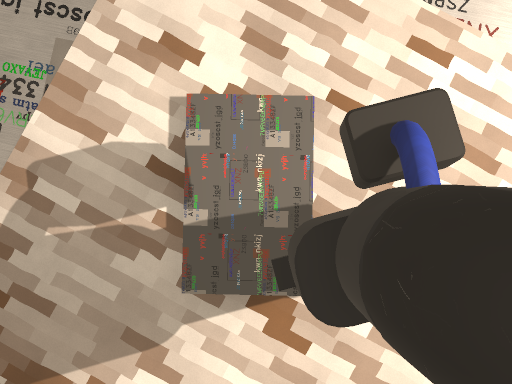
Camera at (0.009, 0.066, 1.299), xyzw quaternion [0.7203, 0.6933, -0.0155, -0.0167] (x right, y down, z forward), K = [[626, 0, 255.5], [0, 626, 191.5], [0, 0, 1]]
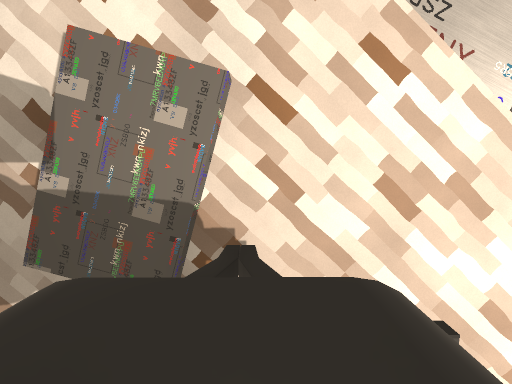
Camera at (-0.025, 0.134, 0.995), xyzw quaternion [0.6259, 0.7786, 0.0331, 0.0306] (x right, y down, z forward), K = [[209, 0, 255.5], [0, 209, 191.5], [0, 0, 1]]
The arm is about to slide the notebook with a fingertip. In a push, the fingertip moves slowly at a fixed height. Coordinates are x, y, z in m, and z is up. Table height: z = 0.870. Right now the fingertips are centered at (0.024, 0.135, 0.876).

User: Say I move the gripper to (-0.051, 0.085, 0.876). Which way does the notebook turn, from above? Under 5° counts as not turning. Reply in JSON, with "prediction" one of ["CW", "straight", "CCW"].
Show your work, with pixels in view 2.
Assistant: The push goes from (240, 254) to (180, 107).
In view 2, it goes mostly up.
The center of mass is at (127, 172).
The push's line passes right of the center of mass.
Pushing up, right of the center of mass, turns it counterclockwise.
Answer: {"prediction": "CCW"}

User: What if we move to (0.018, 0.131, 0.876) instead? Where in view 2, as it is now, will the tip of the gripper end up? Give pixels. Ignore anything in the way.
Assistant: (235, 242)
